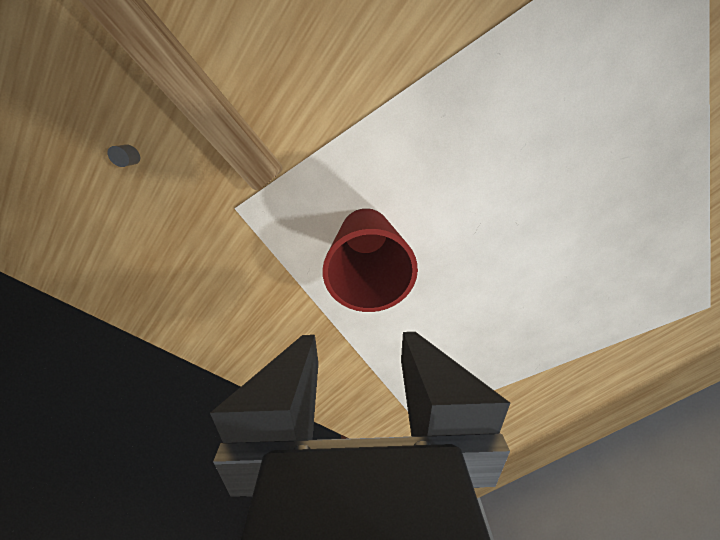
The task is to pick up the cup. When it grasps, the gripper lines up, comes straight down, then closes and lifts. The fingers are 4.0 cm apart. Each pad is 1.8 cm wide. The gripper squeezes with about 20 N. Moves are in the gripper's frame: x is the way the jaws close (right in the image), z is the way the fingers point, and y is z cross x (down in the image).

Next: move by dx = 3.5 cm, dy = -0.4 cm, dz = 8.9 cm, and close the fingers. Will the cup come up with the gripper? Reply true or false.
true
